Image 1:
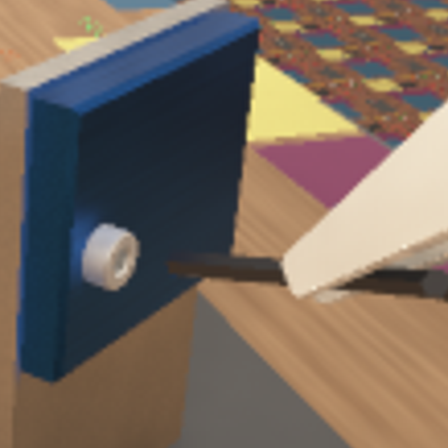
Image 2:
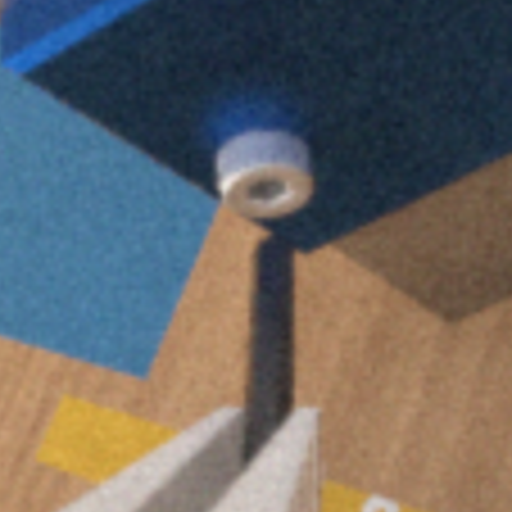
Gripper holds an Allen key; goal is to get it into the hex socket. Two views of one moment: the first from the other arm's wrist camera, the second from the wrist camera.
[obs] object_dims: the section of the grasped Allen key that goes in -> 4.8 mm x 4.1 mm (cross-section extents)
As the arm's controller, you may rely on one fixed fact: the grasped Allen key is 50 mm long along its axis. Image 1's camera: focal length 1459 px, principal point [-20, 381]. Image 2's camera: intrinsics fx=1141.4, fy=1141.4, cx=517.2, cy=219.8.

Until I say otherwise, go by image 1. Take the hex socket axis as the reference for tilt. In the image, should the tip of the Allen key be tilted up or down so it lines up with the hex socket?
up
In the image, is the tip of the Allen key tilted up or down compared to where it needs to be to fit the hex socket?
down
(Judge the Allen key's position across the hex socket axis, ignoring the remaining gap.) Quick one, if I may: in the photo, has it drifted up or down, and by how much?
Up, 2.5 mm
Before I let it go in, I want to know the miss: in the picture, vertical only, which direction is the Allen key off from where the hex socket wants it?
Up
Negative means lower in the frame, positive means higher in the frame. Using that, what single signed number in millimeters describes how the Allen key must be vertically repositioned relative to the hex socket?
-2.5 mm
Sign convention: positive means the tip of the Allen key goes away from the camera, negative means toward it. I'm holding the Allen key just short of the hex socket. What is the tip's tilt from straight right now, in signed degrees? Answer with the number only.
6
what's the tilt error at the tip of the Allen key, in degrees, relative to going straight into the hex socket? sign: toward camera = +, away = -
-6°
